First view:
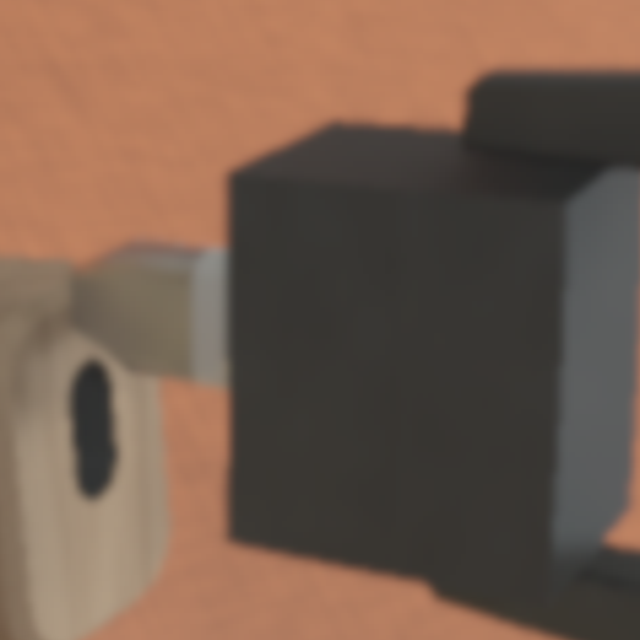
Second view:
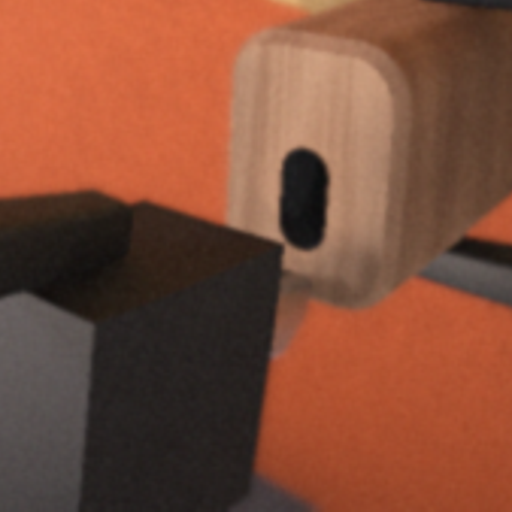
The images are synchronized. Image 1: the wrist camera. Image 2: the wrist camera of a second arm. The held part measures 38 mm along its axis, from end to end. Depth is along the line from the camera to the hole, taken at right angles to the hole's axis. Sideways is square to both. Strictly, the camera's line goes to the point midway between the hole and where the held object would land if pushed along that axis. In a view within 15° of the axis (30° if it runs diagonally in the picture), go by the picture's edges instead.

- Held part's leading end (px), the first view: (79, 296)
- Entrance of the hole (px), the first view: (93, 430)
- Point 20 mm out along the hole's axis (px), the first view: (344, 458)
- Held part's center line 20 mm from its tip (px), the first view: (335, 335)
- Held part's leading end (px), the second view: (300, 297)
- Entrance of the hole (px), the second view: (303, 200)
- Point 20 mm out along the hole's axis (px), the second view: (170, 270)
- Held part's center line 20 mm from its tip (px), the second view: (170, 363)
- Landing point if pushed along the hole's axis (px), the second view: (302, 295)
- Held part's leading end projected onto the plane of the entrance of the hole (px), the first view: (75, 296)

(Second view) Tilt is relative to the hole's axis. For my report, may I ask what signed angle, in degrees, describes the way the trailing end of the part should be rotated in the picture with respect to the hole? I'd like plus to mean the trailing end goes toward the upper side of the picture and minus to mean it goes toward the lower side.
-3°

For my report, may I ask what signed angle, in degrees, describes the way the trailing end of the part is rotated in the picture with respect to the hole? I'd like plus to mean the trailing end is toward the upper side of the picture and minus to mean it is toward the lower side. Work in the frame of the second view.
+3°

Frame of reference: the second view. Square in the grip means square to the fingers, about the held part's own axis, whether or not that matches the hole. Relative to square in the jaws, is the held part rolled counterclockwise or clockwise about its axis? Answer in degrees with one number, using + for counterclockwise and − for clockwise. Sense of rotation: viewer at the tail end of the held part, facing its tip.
+3

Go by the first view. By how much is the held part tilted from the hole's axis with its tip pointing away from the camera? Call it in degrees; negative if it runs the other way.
-2

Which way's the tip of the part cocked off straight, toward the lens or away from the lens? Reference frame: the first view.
Toward
